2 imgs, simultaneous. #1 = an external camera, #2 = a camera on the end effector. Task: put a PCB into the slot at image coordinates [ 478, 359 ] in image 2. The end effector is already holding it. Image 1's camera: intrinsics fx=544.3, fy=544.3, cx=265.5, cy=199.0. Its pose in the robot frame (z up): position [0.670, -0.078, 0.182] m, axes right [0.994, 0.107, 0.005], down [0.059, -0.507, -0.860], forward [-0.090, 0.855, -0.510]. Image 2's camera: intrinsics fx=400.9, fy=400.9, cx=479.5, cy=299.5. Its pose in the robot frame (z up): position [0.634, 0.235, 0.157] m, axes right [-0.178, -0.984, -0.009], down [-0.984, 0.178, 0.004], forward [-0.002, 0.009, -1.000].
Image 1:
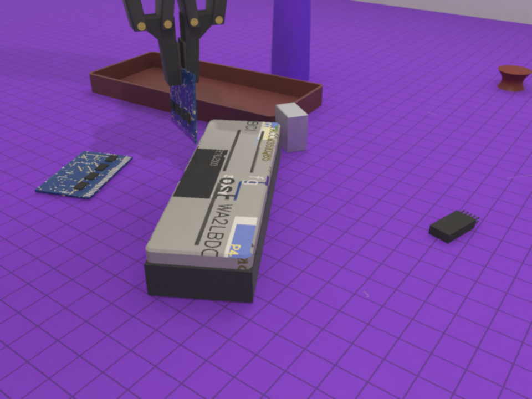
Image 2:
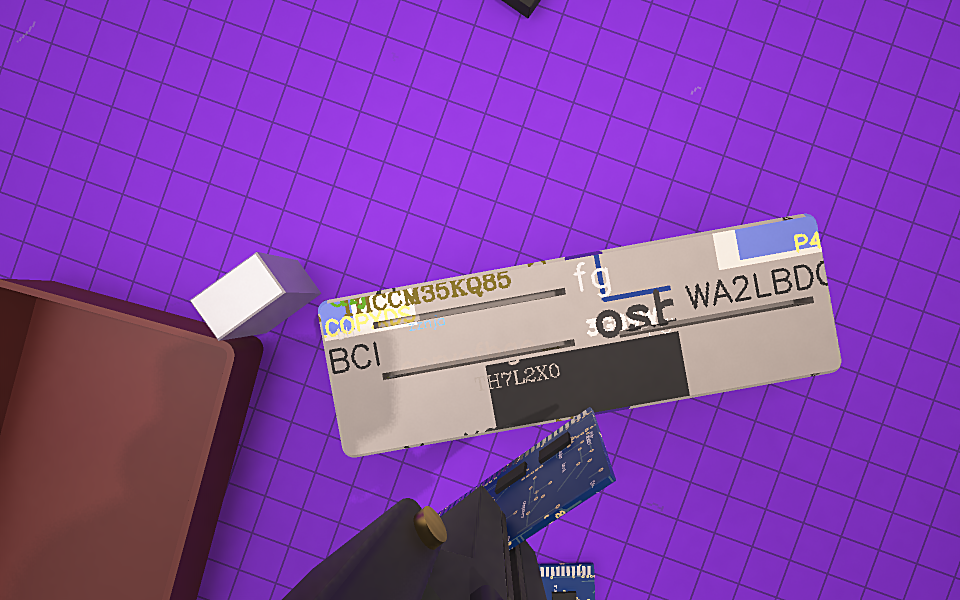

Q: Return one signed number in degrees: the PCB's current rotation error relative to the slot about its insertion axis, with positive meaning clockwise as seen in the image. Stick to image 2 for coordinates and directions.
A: -28
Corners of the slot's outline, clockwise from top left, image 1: x=237, y=130, x=240, y=130, x=226, y=170, x=222, y=170
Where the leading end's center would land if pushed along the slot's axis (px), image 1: x=184, y=148
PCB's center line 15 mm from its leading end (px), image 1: x=182, y=108
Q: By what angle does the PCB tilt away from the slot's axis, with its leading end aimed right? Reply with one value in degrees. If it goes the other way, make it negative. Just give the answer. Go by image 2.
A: 10
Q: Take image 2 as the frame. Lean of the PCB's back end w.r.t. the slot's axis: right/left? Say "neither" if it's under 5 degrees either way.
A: Left
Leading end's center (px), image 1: x=183, y=131
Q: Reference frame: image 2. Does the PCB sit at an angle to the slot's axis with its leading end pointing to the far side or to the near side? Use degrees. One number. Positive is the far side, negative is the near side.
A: -1
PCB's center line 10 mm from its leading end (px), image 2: x=500, y=486
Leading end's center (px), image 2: x=505, y=469
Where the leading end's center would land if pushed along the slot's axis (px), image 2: x=503, y=453
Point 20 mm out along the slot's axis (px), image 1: x=231, y=120
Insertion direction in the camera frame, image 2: [0.01, 0.00, 1.00]
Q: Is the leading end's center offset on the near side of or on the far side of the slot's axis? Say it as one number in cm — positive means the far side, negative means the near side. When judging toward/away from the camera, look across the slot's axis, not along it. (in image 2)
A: 3.07
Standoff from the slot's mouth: 1.16 cm
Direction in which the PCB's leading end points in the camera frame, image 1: [-0.02, 0.93, 0.36]
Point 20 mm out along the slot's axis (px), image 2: x=477, y=370
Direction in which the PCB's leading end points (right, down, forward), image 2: [0.18, -0.04, 0.98]
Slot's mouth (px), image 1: x=232, y=149
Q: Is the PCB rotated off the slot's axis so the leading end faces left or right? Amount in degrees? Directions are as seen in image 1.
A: 2 degrees left
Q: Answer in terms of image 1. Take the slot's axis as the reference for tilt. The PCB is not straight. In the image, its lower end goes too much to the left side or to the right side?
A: left
